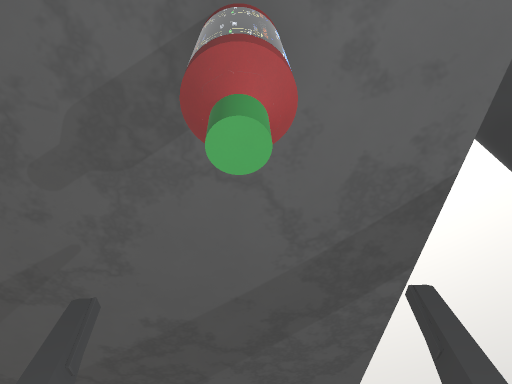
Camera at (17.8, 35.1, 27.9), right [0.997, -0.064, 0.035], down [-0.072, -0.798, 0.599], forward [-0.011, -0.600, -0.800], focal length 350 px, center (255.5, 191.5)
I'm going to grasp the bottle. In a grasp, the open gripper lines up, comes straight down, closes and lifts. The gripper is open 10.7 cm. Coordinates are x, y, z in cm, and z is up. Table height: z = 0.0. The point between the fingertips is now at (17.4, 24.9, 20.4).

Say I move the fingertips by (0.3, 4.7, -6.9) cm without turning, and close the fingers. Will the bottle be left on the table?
Yes
